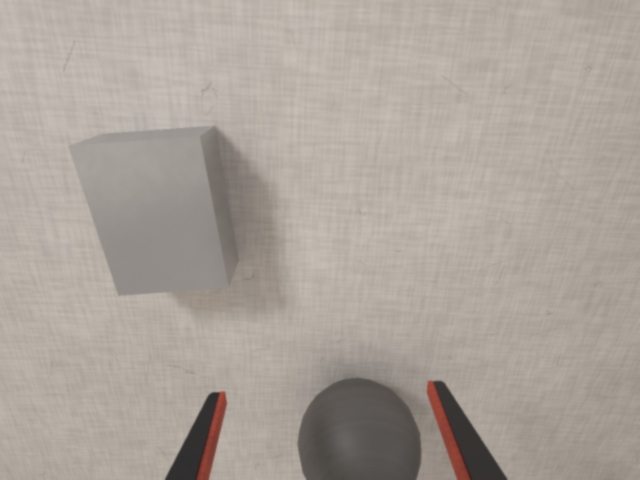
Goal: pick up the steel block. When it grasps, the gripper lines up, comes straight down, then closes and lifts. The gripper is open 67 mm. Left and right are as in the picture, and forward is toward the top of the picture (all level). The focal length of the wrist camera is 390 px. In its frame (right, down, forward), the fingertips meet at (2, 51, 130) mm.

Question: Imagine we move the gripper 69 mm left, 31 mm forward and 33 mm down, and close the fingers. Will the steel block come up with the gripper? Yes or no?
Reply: No

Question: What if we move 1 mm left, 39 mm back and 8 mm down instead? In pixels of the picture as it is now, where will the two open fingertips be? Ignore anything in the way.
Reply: (237, 454) and (407, 445)

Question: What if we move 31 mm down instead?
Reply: (241, 337) and (406, 328)

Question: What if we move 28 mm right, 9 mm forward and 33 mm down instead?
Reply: (310, 314) and (477, 305)
